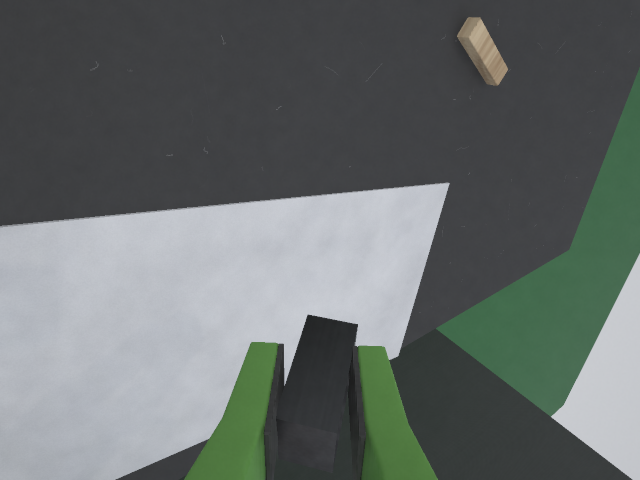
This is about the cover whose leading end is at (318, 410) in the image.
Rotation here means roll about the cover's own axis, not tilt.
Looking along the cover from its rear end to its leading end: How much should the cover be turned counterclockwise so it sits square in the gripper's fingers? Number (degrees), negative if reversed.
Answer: 12
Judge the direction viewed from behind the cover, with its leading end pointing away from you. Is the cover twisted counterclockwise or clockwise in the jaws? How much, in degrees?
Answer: 12° clockwise
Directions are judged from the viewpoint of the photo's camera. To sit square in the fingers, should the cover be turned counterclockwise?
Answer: Yes
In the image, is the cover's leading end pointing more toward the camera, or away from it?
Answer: Away
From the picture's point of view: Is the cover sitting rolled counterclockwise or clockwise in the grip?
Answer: Clockwise
